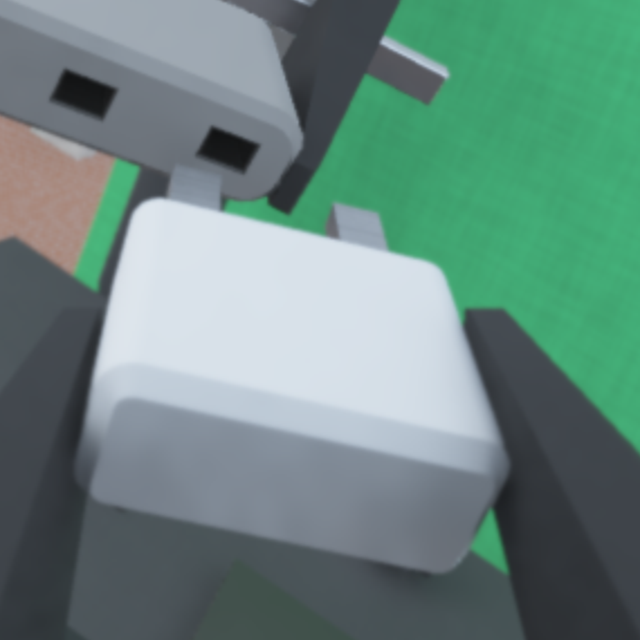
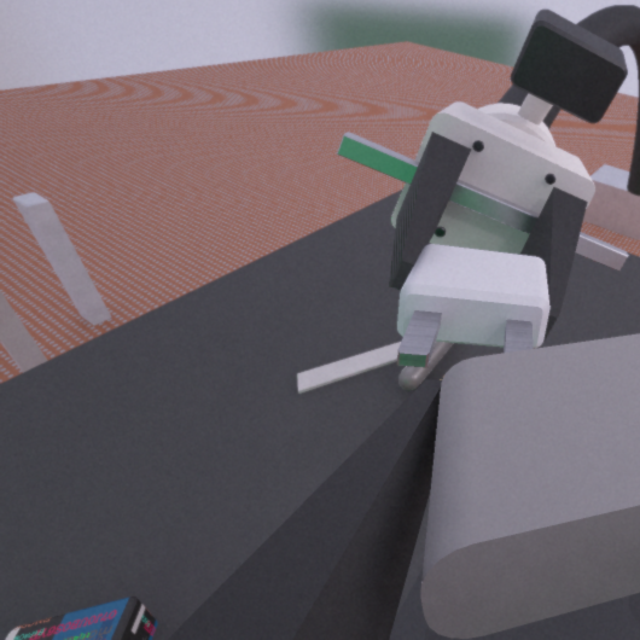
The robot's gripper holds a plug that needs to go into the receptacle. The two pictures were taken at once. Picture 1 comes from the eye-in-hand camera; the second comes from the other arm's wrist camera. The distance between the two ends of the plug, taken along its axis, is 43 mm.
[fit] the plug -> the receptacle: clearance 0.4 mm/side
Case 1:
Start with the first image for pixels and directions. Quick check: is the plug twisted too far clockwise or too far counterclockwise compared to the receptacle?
counterclockwise
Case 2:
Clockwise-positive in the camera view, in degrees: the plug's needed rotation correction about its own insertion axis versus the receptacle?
11°
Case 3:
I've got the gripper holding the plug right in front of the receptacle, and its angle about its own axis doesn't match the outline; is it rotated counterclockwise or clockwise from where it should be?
It's rotated 11° counterclockwise from where it should be.
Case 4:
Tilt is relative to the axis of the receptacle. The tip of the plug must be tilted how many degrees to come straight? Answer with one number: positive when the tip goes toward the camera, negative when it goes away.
+3°
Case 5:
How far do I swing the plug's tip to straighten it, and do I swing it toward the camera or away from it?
3°, toward the camera
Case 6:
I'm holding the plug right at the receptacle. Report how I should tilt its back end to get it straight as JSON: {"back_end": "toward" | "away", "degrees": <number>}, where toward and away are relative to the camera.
{"back_end": "away", "degrees": 3}
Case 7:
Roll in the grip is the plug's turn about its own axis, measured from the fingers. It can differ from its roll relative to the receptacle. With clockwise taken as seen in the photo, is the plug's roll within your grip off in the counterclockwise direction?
No
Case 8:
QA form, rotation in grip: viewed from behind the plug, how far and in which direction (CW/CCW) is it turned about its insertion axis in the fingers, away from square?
16° CW
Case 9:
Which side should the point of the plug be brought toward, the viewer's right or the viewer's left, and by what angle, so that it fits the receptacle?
The viewer's left, 5°
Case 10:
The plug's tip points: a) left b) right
b
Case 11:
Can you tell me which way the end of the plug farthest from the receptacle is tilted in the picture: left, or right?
Left
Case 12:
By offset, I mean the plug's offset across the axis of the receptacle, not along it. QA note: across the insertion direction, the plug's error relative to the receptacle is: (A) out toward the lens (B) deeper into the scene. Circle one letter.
B
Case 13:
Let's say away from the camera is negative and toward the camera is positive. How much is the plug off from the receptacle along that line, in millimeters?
-9 mm
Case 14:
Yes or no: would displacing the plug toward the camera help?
Yes
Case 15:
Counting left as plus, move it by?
15 mm
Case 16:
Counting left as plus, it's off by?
-15 mm
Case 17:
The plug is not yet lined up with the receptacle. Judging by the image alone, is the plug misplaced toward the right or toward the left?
Toward the right
